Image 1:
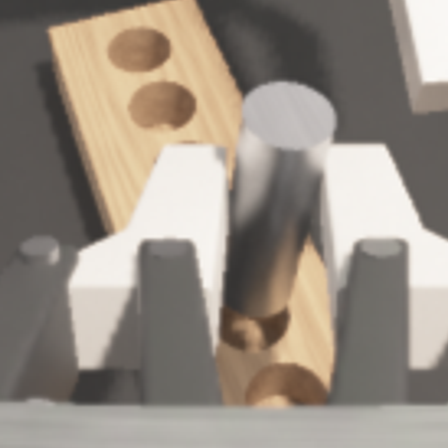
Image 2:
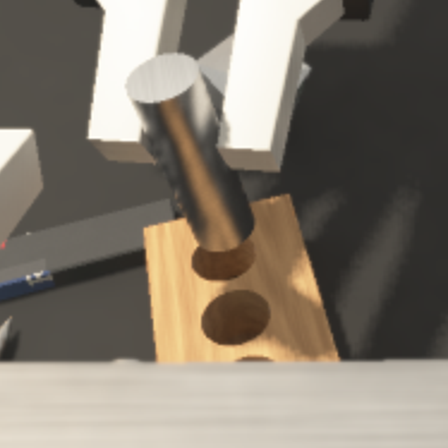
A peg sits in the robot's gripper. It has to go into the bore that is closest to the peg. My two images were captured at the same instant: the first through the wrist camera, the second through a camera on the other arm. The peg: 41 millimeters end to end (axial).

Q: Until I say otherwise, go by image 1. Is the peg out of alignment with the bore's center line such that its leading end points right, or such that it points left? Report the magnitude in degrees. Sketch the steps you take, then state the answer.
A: Leading end at (254, 285)
30 mm back along its center line: (278, 167)
If it were straight, that would be at (263, 178)
The difference has a component of 14.0 px right
At about 6.91 px/mm, that's 14.0 / 6.91 = 2.0 mm
Its upper end leans asin(2.0 / 30) = 4° that way, so its leading end points left
So: left, 4°
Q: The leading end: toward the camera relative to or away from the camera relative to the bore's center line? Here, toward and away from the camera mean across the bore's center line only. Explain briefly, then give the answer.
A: Image 1: leading end at (254, 285), bore at (250, 315)
Image 2: leading end at (224, 226), bore at (235, 317)
Let g be the gap along the axis, d the offset away from image 1's camera, and s the offset to the right in image 1
s ≈ 0.3 mm
In image 1 it looks 5.2 mm out along the axis: 0.48 g + 0.88 d = 5.2
In image 2 it looks 18.5 mm out along the axis: 0.64 g - 0.68 d + 0.36 s = 18.5
Solving: g = 22.2 mm, d = -6.2 mm
So: toward
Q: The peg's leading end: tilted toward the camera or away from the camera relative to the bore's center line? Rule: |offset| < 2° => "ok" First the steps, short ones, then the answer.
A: Leading end at (254, 285)
30 mm back along its center line: (278, 167)
If it were straight, that would be at (263, 178)
The difference has a component of 13.8 px away from the camera
At about 5.49 px/mm, that's 13.8 / 5.49 = 2.5 mm
Its upper end leans asin(2.5 / 30) = 5° that way, so its leading end points toward the camera
So: toward
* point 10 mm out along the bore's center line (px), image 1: (252, 289)
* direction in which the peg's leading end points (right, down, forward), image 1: [-0.15, 0.65, 0.74]
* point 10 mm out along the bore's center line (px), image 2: (227, 287)
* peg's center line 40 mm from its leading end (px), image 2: (163, 80)
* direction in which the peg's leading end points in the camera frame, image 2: [0.15, 0.69, 0.71]
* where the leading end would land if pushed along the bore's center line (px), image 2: (242, 294)
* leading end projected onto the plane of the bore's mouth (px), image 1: (249, 344)
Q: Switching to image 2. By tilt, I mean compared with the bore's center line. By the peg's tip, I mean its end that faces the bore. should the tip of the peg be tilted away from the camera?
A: no
